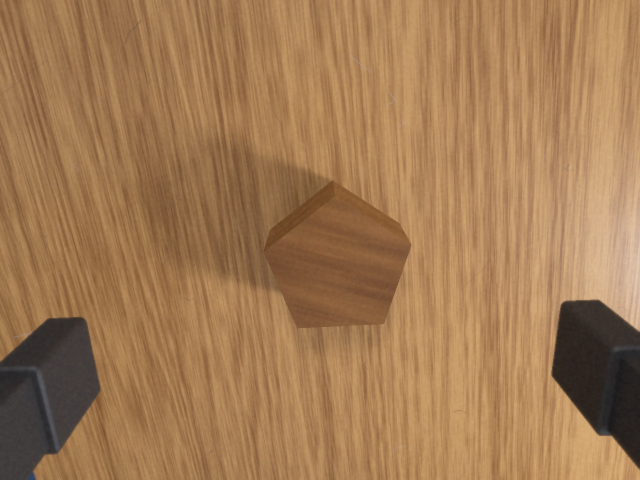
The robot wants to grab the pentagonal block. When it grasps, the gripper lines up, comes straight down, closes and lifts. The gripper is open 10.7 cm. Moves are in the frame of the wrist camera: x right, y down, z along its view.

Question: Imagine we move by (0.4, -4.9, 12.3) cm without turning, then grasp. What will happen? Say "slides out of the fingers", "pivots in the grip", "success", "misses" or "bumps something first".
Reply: slides out of the fingers

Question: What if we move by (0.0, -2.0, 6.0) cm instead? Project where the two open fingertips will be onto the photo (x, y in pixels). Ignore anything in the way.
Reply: (172, 259) and (474, 249)

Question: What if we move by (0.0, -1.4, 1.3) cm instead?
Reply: (117, 289) and (531, 275)

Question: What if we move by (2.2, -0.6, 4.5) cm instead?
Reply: (227, 303) and (556, 292)

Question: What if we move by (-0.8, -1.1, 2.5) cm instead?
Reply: (107, 297) and (485, 284)

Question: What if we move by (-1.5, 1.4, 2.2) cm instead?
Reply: (75, 385) and (461, 372)

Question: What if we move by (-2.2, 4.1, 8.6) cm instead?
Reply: (136, 406) and (399, 397)

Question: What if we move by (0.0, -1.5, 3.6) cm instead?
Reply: (149, 279) and (498, 268)
